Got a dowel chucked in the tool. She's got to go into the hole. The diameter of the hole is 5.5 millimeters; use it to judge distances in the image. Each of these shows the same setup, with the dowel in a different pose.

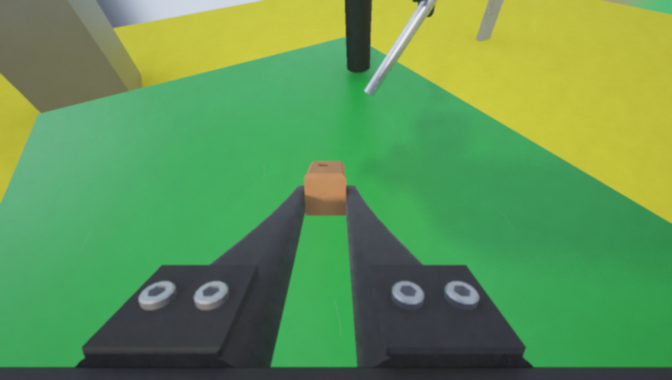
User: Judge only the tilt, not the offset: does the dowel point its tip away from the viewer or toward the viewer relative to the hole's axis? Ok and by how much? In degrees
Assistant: Away, 14.5 degrees
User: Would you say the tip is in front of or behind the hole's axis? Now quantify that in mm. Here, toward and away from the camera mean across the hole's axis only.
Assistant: Behind, 2 mm
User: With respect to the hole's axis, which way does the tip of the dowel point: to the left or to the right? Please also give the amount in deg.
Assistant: Left, 32.0 degrees
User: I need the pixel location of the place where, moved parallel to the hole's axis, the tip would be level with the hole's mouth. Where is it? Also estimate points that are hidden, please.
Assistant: x=366, y=164

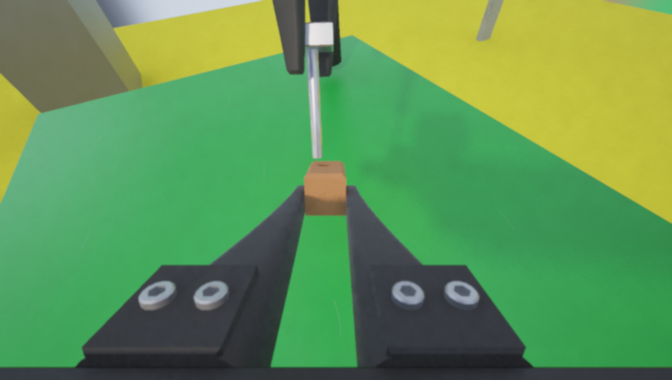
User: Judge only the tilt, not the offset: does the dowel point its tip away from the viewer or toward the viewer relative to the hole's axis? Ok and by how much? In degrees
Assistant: Away, 3.7 degrees
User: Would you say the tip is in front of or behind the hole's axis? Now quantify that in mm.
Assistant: Behind, 3 mm
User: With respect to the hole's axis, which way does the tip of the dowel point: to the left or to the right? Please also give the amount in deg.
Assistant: Right, 1.8 degrees
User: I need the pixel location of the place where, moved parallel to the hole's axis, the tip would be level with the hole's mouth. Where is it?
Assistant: x=317, y=163

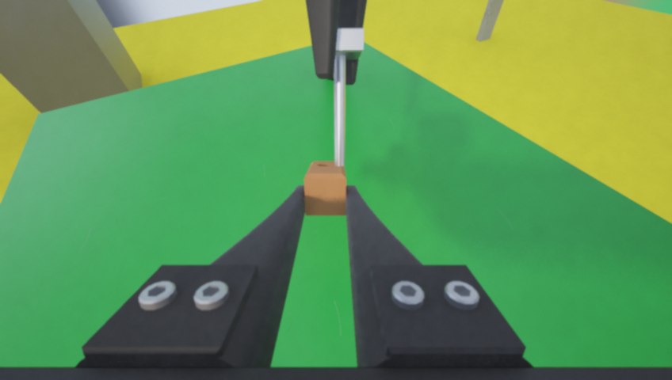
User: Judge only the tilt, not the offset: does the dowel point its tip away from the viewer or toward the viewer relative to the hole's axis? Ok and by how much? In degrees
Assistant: Away, 0.5 degrees
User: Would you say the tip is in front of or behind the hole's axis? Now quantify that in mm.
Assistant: In front, 1 mm
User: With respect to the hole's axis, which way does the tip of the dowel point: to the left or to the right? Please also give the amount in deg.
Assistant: Right, 0.3 degrees
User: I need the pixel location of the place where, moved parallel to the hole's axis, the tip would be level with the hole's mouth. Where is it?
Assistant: x=339, y=165
